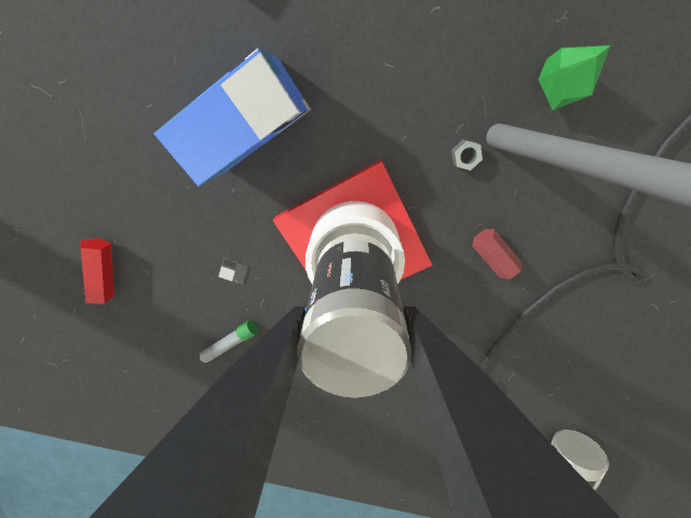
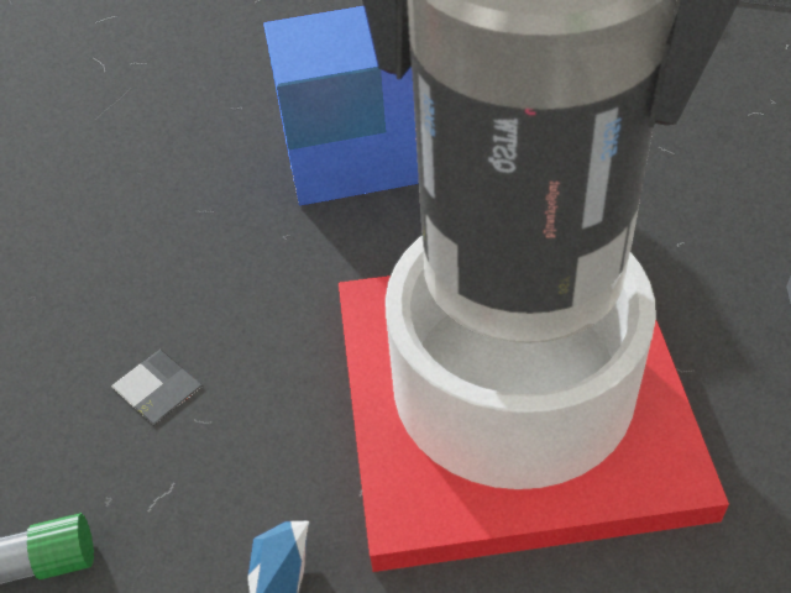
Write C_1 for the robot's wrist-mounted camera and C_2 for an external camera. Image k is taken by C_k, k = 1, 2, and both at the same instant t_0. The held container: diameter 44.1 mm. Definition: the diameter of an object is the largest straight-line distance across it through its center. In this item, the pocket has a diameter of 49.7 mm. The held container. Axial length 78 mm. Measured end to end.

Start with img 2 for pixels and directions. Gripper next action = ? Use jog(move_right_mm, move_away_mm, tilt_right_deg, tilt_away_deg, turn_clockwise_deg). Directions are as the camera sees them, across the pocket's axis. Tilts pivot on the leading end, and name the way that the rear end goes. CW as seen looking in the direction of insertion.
jog(-0.6, -1.8, 0, 0, 0)
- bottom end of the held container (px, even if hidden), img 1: (355, 267)
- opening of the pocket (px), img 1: (355, 264)
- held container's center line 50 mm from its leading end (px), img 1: (354, 316)
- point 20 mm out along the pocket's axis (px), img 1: (355, 280)
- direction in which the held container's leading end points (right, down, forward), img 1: [0.01, -0.43, 0.90]
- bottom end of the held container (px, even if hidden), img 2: (523, 269)
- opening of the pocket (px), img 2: (518, 298)
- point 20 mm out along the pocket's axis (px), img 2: (522, 237)
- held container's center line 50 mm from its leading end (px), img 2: (534, 86)
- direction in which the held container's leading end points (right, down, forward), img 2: [0.06, 0.65, 0.76]
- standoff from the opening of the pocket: 7.8 mm
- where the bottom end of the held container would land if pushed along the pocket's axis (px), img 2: (521, 292)
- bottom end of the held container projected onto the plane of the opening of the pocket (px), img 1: (355, 261)
